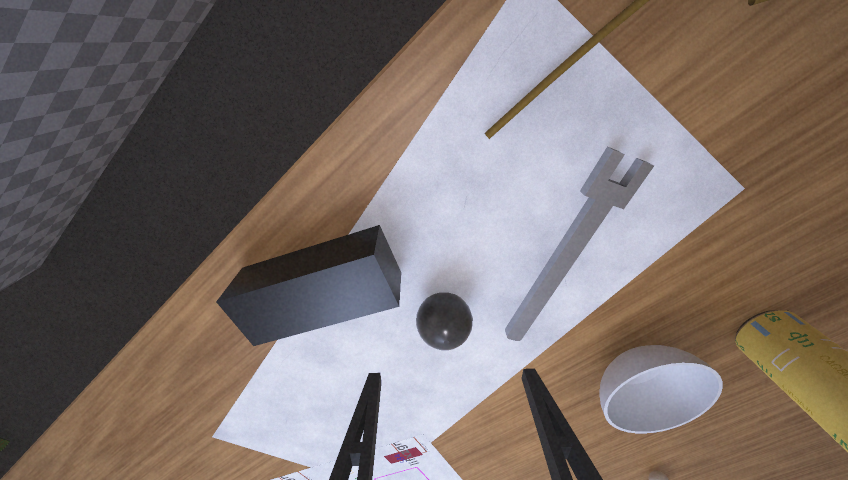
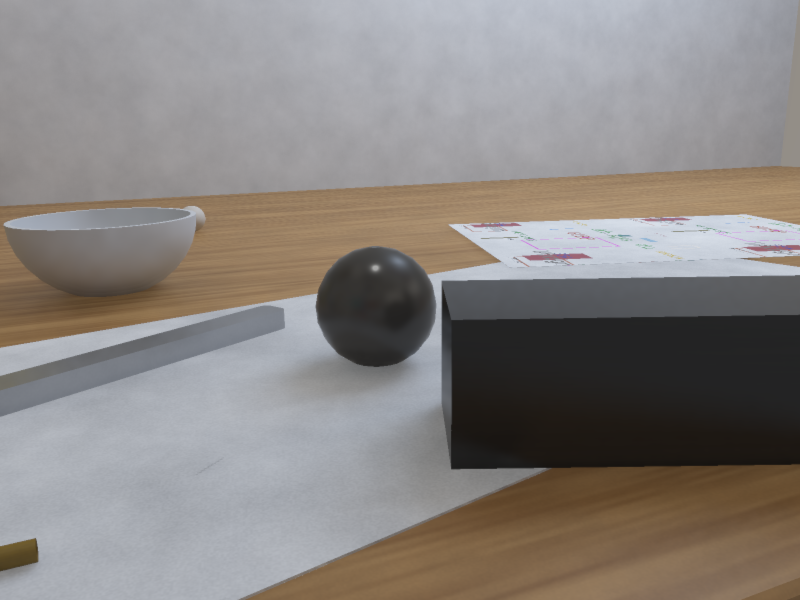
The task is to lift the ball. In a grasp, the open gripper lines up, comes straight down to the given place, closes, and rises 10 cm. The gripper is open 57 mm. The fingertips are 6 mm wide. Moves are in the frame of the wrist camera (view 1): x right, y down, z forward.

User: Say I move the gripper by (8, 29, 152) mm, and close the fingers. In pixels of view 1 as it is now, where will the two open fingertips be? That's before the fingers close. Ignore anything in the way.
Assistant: (412, 338) and (479, 336)

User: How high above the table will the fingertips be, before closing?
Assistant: 20 mm

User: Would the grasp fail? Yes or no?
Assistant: Yes

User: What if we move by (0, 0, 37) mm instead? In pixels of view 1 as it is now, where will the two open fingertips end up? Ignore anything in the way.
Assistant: (390, 348) and (501, 345)

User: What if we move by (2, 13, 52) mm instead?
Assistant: (397, 361) and (499, 359)

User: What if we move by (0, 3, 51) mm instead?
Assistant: (392, 346) and (495, 343)

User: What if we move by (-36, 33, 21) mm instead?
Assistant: (308, 430) and (431, 426)

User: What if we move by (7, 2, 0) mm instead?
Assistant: (399, 381) and (540, 378)

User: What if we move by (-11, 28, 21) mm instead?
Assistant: (362, 420) and (485, 416)

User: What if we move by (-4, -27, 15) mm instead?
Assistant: (375, 302) and (503, 299)
